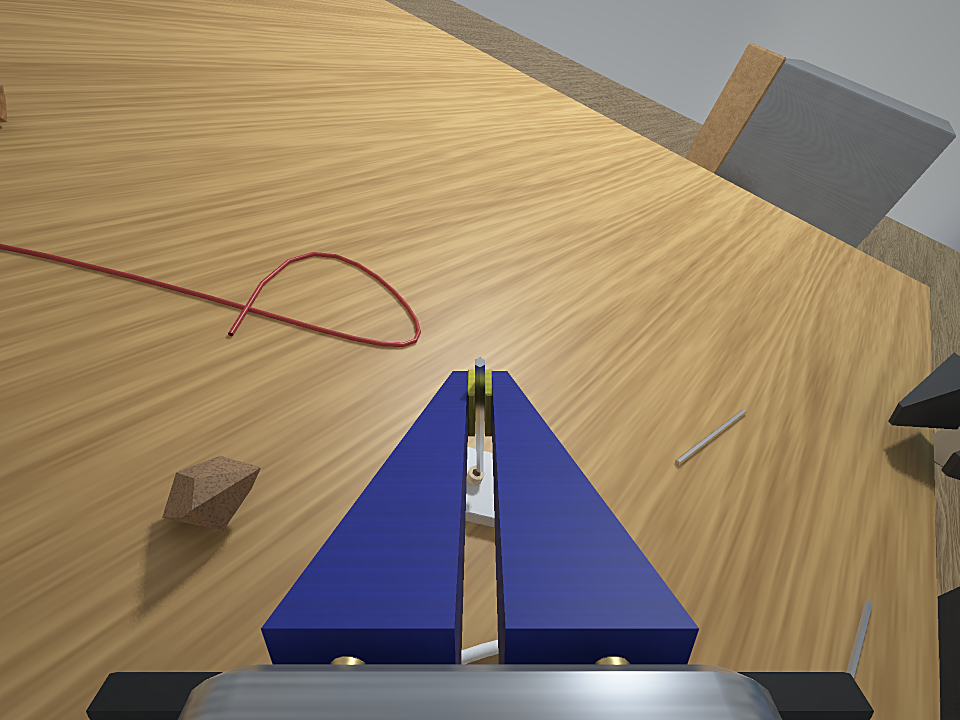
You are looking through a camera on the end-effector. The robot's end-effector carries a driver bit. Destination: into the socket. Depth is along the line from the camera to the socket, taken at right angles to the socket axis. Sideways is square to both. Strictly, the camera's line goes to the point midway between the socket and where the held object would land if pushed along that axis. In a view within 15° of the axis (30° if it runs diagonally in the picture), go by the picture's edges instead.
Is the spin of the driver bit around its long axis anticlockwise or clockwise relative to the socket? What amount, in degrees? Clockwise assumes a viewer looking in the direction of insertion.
Unclear from this view: probably between 4 degrees clockwise and 34 degrees anticlockwise. I'd look again from closer, or from another side.
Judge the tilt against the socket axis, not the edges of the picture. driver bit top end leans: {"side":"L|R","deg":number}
{"side":"L","deg":9}
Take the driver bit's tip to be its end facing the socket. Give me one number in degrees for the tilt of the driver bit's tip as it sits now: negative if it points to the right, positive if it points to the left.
-9°
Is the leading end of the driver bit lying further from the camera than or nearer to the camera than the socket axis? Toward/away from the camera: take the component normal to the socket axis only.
nearer
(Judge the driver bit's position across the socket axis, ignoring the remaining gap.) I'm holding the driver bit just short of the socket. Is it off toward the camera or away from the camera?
It's off toward the camera.
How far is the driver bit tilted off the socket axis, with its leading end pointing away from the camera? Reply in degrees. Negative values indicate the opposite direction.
20
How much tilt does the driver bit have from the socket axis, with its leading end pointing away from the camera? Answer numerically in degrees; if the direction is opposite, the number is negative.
20
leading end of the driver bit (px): (480, 469)
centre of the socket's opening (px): (476, 472)
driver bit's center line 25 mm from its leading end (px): (480, 444)
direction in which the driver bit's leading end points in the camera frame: [0.00, 0.53, 0.85]
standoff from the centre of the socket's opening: 6 mm
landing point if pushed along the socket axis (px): (476, 476)
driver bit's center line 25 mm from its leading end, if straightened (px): (498, 430)
